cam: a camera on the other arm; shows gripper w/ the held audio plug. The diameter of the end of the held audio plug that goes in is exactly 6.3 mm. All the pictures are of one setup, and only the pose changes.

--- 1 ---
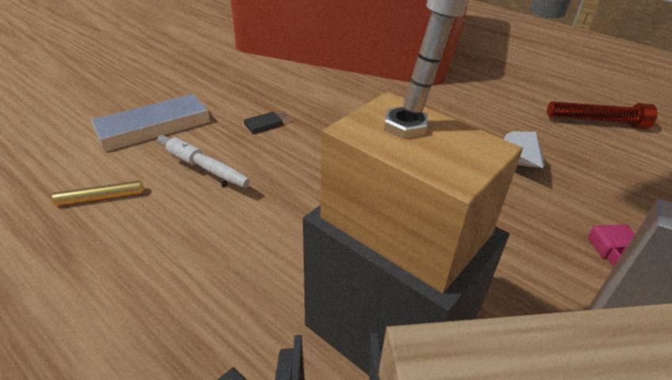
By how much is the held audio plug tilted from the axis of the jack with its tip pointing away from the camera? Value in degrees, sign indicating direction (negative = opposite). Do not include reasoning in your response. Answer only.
-5
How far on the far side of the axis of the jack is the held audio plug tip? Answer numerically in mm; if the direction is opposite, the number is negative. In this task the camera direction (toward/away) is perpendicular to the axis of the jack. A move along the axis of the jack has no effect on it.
+0.7
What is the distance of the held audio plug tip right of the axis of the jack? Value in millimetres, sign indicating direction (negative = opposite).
+1.3
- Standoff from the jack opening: 2.0 mm

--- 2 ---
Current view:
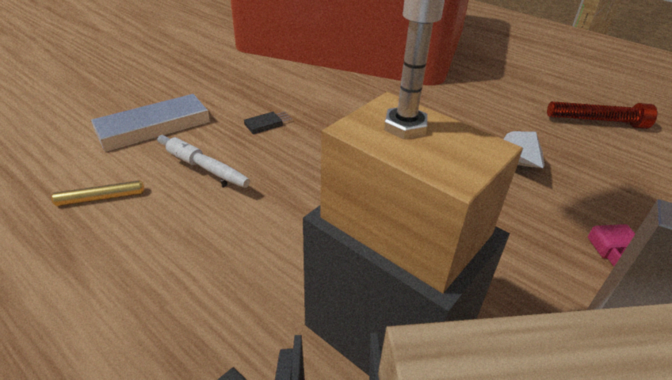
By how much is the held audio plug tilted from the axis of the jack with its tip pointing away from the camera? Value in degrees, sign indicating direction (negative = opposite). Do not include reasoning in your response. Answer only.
0
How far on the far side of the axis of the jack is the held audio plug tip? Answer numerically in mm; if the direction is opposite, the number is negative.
0.0
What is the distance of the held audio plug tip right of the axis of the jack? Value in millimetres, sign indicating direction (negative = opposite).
0.0
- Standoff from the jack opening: 0.6 mm

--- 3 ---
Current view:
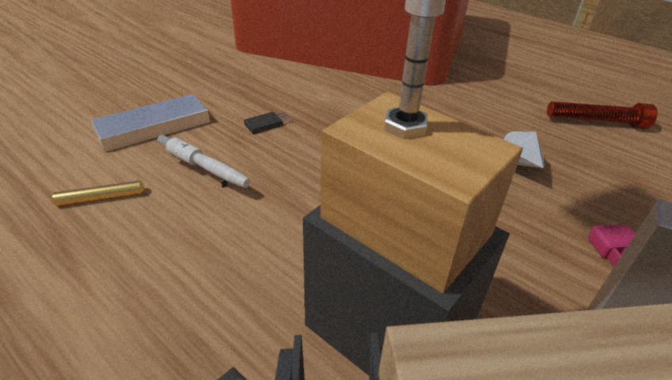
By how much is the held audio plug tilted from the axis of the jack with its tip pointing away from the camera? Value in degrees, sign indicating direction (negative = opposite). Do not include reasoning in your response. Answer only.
0
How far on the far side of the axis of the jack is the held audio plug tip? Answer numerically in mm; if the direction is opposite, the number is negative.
+0.2
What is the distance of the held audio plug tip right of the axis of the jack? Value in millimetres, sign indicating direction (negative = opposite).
+0.3
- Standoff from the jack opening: 2.1 mm

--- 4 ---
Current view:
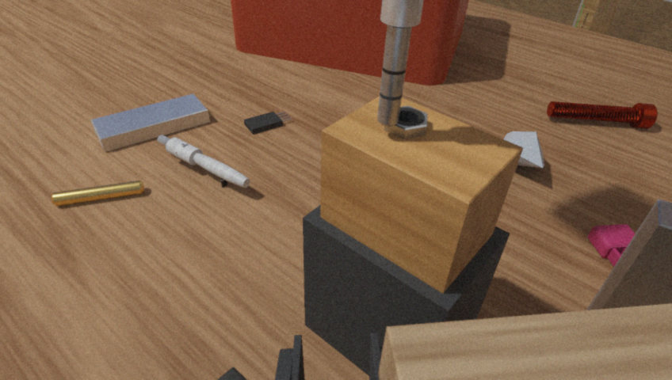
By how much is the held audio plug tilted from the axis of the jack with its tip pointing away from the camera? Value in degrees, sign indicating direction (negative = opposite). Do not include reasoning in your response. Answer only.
-2
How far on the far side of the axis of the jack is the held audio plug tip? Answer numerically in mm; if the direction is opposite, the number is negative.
-6.5
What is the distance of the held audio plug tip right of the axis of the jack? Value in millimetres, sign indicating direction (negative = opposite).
-5.5
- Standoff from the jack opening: 0.9 mm

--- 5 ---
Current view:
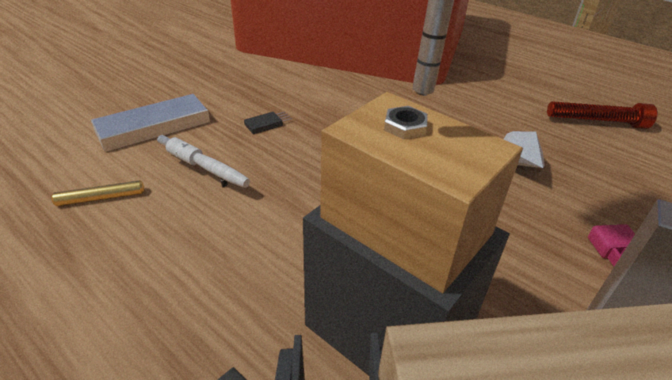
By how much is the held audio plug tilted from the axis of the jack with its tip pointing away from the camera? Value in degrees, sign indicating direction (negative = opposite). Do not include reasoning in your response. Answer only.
-3
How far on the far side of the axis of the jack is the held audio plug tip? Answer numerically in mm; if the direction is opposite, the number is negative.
-1.9
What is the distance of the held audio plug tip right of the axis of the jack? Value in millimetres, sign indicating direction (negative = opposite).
+3.5
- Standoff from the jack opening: 9.7 mm

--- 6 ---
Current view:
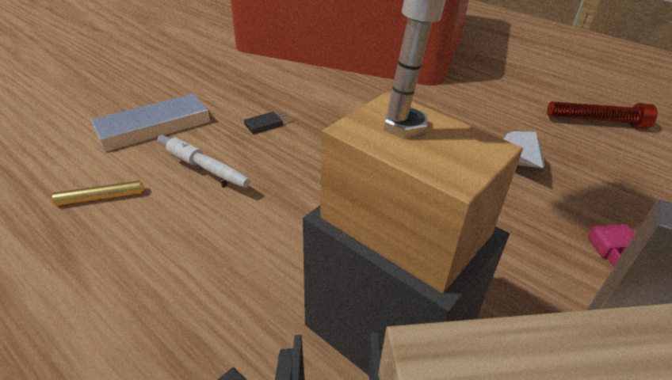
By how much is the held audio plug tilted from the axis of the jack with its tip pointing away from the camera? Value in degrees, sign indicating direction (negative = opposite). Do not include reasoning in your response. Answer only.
-3
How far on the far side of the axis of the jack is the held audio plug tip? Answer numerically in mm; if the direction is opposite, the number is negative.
-5.1
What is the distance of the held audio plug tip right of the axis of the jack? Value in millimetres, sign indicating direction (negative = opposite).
-2.9
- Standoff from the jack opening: 2.1 mm
